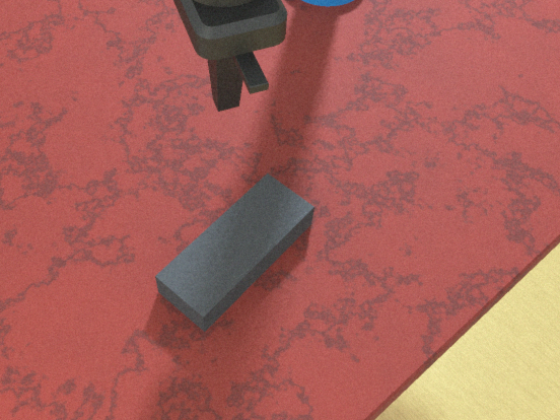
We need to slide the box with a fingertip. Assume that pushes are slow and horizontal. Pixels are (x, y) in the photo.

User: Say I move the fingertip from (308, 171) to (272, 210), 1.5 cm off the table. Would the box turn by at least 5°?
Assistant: No.
